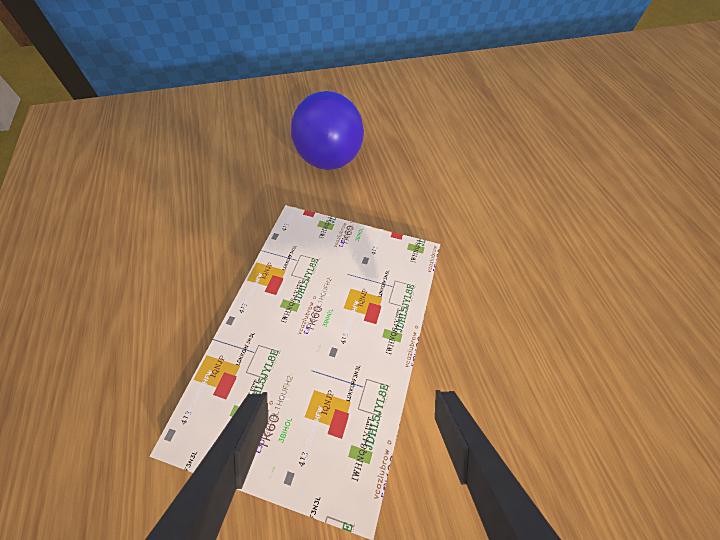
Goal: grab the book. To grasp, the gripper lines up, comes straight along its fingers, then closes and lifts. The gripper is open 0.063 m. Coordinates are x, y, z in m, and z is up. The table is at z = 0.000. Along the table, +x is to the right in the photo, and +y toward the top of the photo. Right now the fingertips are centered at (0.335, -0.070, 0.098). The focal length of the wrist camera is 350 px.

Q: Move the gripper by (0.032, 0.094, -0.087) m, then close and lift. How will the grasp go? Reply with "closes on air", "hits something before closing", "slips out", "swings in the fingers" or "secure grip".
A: hits something before closing
